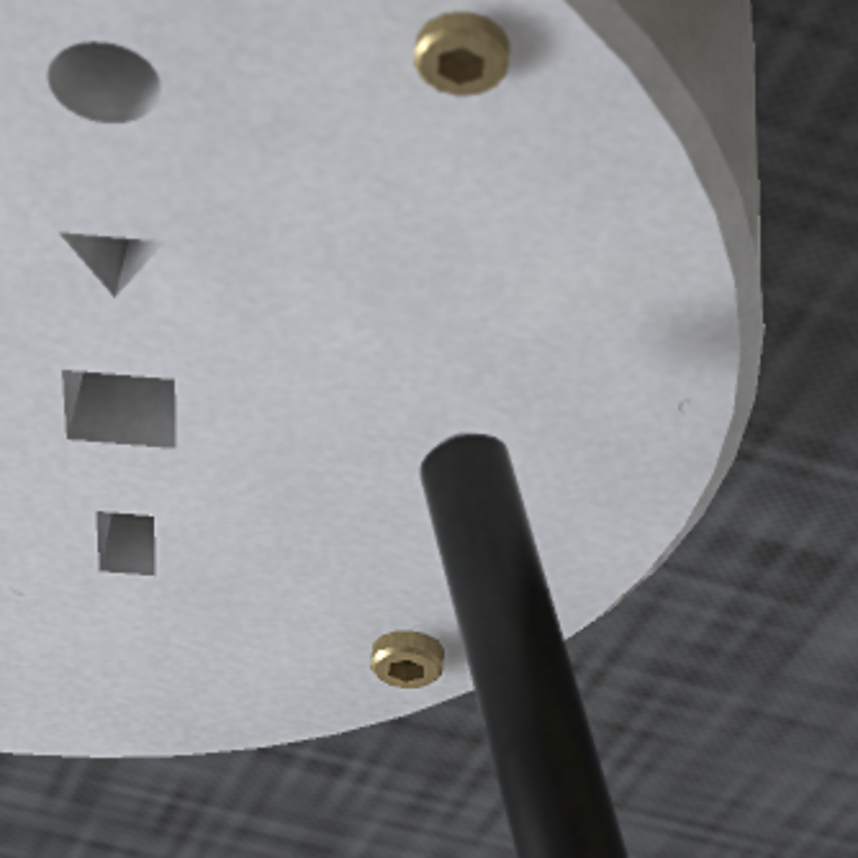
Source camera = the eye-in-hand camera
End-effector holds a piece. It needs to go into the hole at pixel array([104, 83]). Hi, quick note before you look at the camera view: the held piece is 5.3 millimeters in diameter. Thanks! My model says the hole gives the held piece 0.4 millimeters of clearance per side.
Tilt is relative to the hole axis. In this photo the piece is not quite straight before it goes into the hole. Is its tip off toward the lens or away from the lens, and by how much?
Away from the lens, 5°
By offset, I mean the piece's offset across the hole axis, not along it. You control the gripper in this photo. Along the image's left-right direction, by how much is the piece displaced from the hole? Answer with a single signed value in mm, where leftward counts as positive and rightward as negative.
-23.0 mm
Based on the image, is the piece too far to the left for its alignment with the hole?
No
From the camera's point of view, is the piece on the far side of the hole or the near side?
The far side
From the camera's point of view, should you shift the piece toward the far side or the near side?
The near side
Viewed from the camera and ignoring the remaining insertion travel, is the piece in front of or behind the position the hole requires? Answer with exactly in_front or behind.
behind
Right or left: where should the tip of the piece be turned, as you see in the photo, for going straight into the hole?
right
